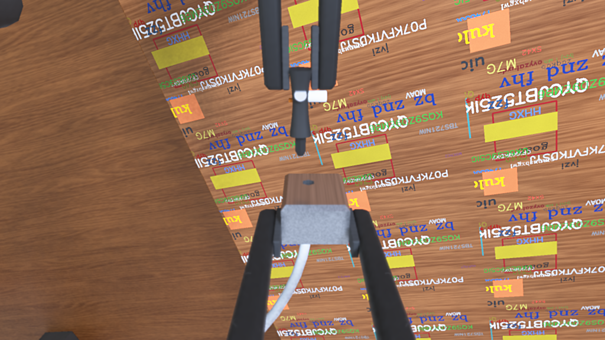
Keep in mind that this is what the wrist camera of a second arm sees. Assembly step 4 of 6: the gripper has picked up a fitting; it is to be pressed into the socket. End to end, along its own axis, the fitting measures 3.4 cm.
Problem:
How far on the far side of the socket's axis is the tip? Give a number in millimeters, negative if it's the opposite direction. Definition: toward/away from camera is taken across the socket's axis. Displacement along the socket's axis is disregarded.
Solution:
1.7
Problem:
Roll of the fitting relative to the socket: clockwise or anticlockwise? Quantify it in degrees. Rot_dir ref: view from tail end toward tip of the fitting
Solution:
Unclear from this view: somewhere between 30° clockwise and 9° anticlockwise. A closer look or another angle would help.
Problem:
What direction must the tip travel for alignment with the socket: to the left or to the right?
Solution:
Right
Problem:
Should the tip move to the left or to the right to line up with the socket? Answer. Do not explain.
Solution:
Right
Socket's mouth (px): (308, 182)
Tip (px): (300, 155)
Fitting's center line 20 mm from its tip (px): (300, 106)
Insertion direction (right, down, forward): [0.00, 0.92, 0.39]
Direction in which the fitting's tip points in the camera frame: [0.00, 0.92, 0.39]
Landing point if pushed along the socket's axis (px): (300, 180)
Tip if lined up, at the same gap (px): (308, 156)
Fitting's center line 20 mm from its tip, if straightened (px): (300, 106)
